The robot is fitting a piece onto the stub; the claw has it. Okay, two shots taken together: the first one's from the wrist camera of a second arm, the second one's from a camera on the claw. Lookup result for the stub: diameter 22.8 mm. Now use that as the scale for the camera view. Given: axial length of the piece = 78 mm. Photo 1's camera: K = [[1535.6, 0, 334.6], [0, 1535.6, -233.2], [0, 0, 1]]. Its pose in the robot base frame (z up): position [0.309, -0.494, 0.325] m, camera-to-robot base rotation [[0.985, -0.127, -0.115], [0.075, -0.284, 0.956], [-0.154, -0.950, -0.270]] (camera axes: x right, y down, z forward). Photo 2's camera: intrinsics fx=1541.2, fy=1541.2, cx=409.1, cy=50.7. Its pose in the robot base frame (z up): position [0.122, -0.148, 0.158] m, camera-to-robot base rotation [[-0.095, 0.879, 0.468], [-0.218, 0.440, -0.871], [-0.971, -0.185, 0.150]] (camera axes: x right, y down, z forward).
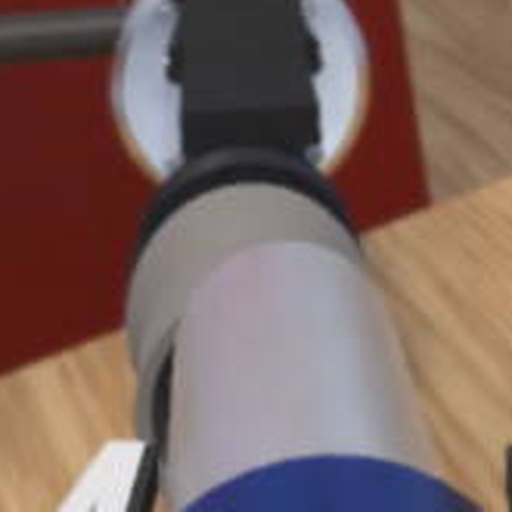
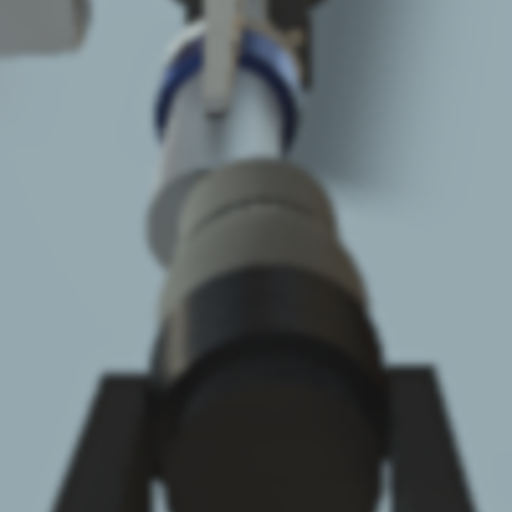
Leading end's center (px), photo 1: [259, 409]
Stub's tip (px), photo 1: [285, 352]
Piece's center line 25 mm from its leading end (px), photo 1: [253, 336]
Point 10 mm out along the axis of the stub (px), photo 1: [281, 317]
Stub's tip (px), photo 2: [210, 229]
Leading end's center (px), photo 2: [258, 229]
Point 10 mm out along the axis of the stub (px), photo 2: [207, 253]
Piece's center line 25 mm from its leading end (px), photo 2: [262, 294]
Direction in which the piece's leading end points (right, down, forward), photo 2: [-0.12, -0.29, 0.95]
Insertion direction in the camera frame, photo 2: [-0.07, -0.30, 0.95]
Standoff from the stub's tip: 7.4 mm
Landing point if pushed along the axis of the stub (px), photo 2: [259, 212]
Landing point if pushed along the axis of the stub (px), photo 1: [261, 438]
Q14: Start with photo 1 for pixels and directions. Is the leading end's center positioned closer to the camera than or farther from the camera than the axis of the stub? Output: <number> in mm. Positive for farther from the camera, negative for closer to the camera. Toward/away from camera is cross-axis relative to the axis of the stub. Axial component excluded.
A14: 8.5
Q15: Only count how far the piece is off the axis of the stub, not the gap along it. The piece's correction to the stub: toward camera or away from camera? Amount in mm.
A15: Toward camera, 8.5 mm.
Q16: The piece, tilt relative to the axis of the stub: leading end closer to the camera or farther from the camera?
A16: Closer
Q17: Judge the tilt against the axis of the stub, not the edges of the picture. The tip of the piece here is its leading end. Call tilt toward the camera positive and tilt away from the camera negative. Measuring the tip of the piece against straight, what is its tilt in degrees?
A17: +3.1°
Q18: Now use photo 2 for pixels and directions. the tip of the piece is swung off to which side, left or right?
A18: left
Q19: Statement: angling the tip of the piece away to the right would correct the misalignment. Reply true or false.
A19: true
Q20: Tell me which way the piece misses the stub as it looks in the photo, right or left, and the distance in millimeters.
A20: Right, 8.2 millimeters
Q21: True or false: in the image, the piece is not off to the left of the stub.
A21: True
